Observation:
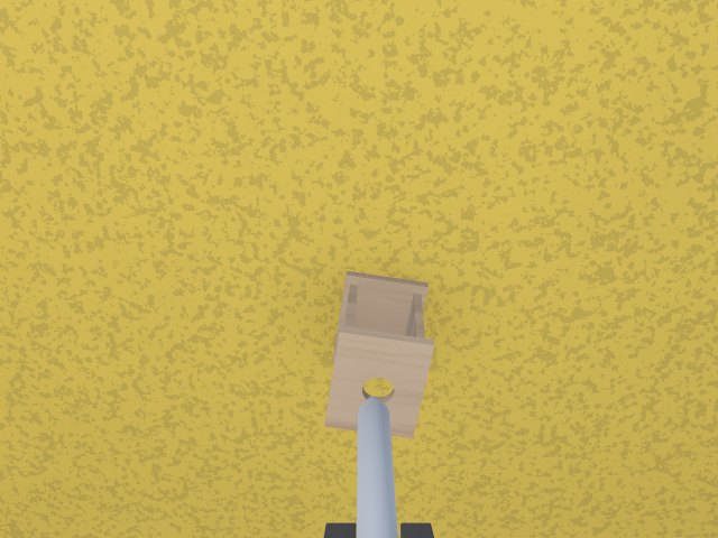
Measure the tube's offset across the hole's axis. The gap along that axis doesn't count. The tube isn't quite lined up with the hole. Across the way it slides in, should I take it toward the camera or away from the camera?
toward
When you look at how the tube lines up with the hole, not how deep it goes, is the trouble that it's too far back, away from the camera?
Yes
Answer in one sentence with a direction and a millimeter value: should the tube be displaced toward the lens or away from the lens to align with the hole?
It should be displaced 2.1 mm toward the lens.
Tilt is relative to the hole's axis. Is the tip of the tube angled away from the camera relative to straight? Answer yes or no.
yes
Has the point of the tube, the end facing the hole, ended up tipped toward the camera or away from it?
Away from it
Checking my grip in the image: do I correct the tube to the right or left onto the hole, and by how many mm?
Right, 1.7 mm
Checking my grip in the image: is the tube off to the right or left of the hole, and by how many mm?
Left, 1.7 mm
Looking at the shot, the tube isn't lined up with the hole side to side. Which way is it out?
Left
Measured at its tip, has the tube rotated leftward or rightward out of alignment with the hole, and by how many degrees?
Leftward, 2°
